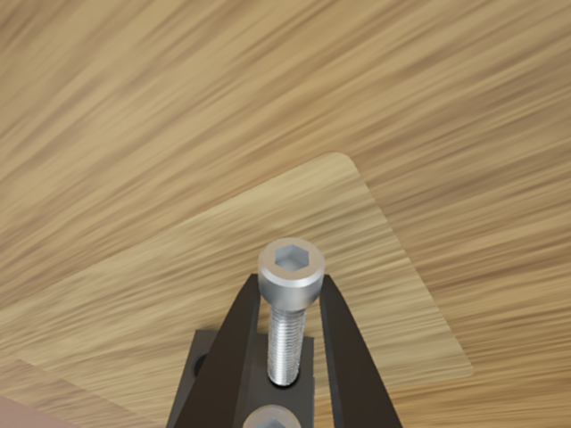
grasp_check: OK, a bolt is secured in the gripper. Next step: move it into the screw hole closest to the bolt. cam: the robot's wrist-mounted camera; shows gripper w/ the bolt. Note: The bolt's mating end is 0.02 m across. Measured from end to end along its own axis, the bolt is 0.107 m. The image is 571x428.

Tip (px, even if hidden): [282, 370]
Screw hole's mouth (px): [283, 371]
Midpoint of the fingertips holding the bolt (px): [290, 285]
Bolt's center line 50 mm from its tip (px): [286, 327]
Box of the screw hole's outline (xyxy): [267, 356, 298, 388]
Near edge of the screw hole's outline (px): [284, 388]
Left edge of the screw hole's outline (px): [267, 373]
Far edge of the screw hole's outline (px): [282, 356]
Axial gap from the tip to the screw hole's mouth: 10 mm
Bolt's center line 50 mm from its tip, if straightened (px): [280, 330]

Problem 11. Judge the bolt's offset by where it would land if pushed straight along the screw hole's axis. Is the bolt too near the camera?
Yes

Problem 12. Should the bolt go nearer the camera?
No

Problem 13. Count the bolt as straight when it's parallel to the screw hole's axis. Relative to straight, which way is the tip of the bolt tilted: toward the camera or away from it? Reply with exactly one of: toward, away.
toward

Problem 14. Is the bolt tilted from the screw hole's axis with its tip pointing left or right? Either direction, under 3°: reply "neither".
Left

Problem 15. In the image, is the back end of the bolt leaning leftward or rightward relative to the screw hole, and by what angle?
Rightward, 4.0°
